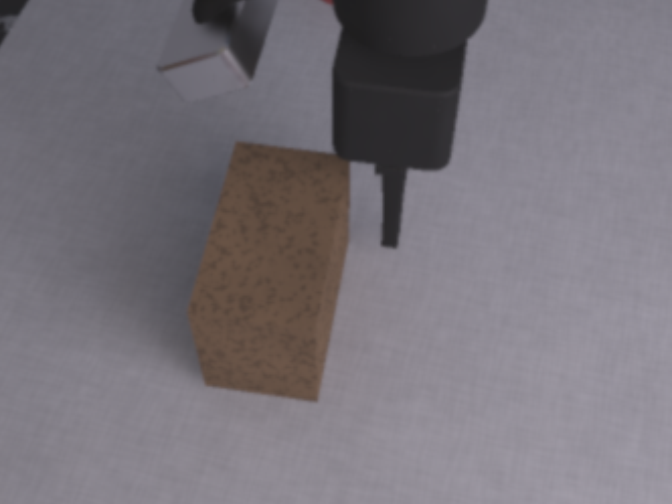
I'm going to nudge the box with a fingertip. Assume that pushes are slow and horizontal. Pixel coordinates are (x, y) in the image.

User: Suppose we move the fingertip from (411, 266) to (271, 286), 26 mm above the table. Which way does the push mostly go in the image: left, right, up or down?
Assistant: left

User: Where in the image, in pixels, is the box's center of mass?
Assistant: (276, 272)

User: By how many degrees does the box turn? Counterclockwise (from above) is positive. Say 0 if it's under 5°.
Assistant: 0
